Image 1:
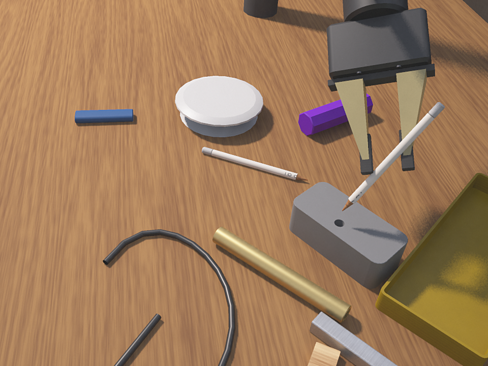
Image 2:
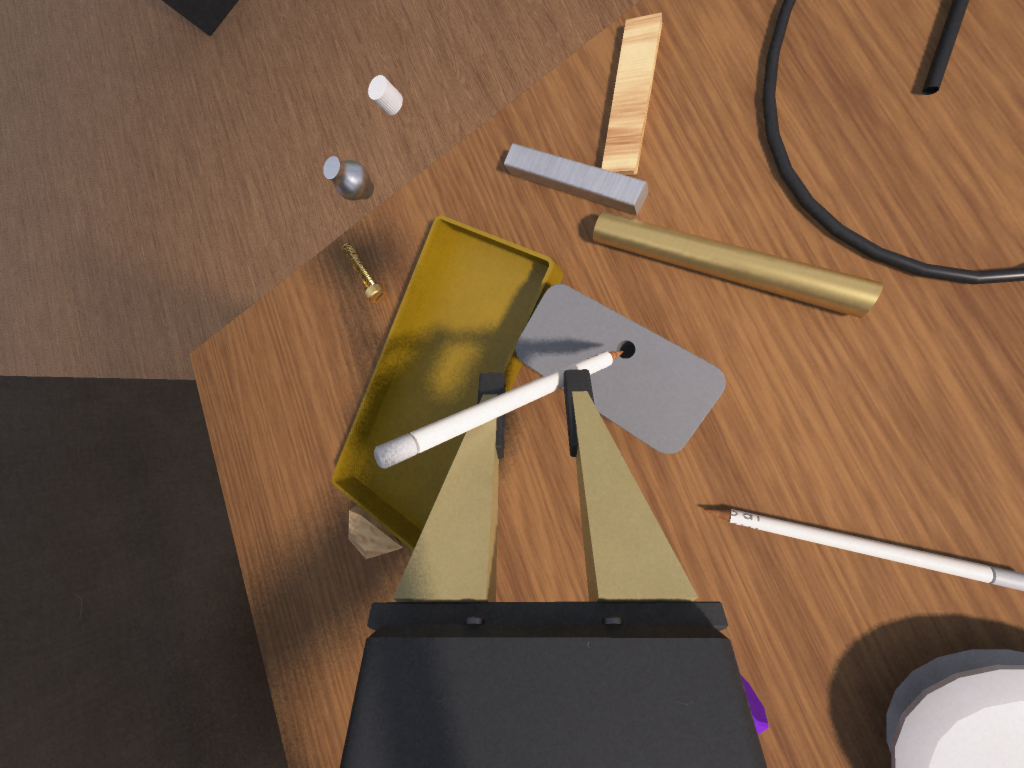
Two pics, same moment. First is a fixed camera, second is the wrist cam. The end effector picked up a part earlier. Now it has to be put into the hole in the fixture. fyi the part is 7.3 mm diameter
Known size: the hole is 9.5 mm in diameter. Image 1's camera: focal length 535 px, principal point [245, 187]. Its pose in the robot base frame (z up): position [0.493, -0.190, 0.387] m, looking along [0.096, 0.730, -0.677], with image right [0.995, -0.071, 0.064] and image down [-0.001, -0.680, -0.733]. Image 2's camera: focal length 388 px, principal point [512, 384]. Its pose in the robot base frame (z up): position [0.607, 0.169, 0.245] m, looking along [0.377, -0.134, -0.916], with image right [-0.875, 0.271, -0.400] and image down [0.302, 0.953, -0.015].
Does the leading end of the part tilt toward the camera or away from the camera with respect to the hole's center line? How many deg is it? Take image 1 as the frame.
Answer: 24 degrees toward
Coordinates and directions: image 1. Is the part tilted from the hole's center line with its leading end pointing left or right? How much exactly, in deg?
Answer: 26 degrees left
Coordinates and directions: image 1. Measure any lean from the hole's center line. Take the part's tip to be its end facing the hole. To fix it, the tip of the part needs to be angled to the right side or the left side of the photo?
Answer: It needs to be angled to the right side.
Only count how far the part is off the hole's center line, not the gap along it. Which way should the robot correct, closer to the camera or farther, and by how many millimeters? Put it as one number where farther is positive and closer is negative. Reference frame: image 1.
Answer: -2.3 mm
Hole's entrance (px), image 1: [339, 223]
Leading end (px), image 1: [342, 210]
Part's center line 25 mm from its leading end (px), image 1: [360, 191]
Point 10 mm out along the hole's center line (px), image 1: [341, 215]
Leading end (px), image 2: [622, 351]
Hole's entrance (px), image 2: [625, 349]
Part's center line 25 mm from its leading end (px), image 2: [589, 366]
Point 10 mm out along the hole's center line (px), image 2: [623, 347]
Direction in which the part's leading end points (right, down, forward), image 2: [0.76, -0.31, 0.57]
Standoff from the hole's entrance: 13.6 mm
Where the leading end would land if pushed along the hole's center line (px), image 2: [626, 353]
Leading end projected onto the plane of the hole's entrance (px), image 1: [339, 221]
